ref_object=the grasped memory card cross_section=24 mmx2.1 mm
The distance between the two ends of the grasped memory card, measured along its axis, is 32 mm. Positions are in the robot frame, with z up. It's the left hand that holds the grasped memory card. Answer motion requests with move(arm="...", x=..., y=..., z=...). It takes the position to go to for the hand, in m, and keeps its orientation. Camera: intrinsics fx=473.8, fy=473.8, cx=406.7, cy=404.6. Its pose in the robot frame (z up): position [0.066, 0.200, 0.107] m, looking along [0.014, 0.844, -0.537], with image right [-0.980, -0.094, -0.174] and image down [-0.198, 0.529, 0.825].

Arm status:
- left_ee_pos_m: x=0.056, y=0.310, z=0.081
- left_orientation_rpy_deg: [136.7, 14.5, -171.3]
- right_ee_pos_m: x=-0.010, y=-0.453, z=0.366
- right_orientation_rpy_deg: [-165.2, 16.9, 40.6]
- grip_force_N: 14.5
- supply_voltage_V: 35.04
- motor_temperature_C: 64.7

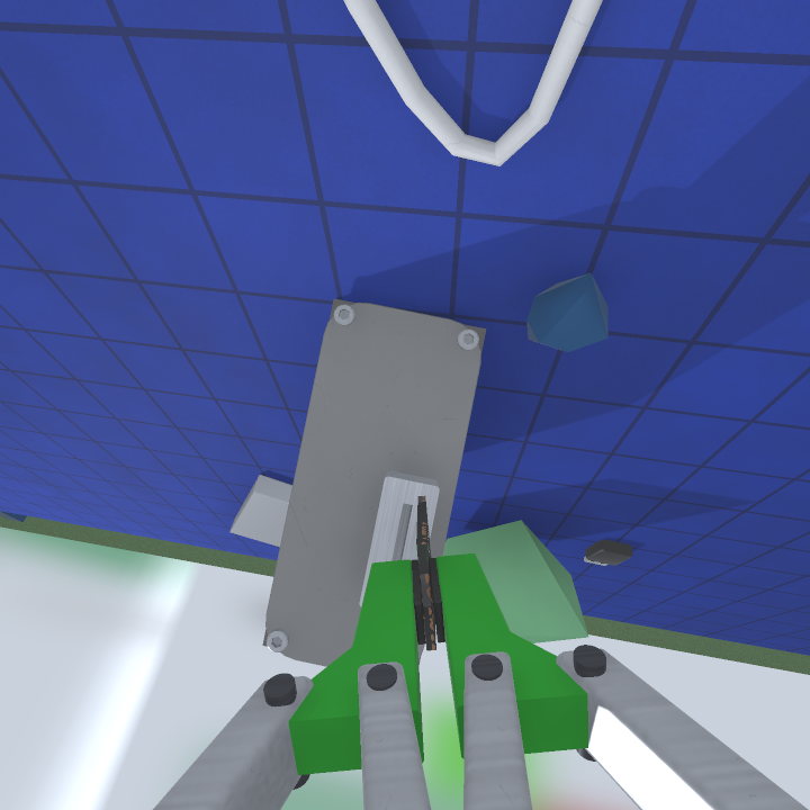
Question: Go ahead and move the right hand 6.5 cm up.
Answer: move(arm="right", x=-0.010, y=-0.453, z=0.431)

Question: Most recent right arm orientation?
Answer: [-165.2, 16.9, 40.6]

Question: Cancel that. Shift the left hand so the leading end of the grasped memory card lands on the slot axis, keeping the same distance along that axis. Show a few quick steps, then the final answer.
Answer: Now at x=0.056, y=0.310, z=0.081
Move by x=0.007, y=0.003, z=0.004
x: 0.056 + 0.007 = 0.063
y: 0.310 + 0.003 = 0.313
z: 0.081 + 0.004 = 0.085
=> move(arm="left", x=0.063, y=0.313, z=0.085)
